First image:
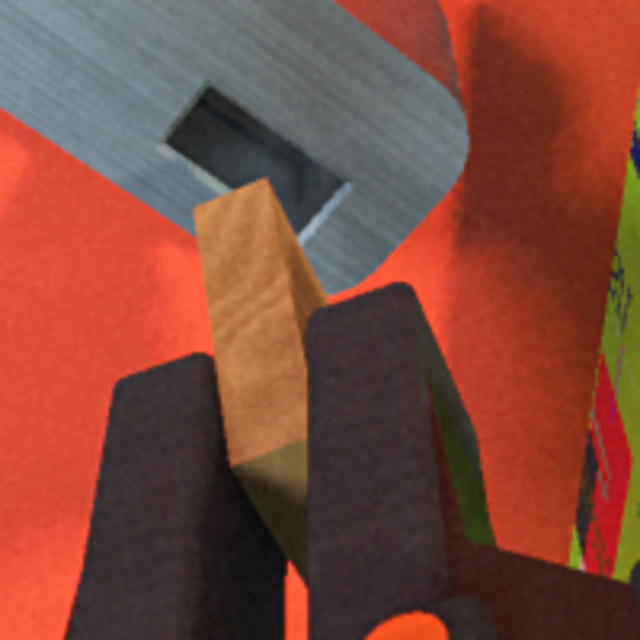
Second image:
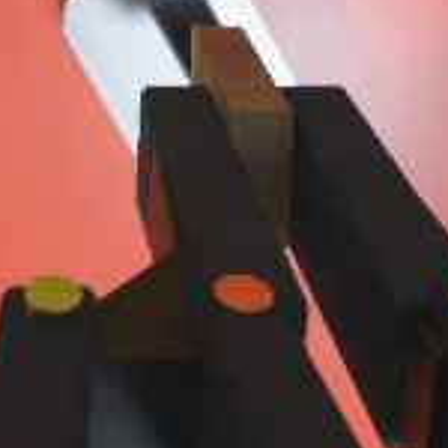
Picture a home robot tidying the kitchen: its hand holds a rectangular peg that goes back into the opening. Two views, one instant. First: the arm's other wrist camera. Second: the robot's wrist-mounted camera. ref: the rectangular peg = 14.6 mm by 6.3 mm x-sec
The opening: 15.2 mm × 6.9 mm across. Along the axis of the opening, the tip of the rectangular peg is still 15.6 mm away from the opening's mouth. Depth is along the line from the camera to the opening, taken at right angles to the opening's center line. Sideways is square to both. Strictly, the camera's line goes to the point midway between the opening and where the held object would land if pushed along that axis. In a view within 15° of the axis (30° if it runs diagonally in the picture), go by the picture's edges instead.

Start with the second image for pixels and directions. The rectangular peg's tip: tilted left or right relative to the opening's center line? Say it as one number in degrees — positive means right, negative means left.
1
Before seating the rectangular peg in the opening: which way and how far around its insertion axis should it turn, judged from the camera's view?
counterclockwise 30°
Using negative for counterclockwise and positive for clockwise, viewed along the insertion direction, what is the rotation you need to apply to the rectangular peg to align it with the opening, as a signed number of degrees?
-30°
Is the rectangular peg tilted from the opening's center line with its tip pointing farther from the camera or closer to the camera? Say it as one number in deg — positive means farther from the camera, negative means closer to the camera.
10
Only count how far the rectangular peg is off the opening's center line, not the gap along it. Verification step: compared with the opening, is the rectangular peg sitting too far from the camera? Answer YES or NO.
NO
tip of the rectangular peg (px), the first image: (265, 260)
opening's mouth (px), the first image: (255, 166)
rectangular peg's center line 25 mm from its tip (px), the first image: (305, 466)
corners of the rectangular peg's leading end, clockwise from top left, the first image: (192, 208), (266, 177), (332, 309), (264, 337)
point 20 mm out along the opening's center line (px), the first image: (248, 278)
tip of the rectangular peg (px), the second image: (215, 80)
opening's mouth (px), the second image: (195, 35)
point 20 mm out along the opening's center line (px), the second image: (229, 105)
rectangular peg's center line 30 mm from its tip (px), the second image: (258, 177)
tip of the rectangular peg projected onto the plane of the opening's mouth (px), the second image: (190, 27)
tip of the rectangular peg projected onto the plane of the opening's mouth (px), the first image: (268, 174)
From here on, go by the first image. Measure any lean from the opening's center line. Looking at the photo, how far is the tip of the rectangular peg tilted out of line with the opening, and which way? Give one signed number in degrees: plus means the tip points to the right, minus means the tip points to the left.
-8°
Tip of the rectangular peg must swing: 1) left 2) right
2
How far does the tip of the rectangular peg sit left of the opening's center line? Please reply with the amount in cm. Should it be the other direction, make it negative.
-0.12
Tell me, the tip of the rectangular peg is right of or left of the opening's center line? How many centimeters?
right, 0.12 cm
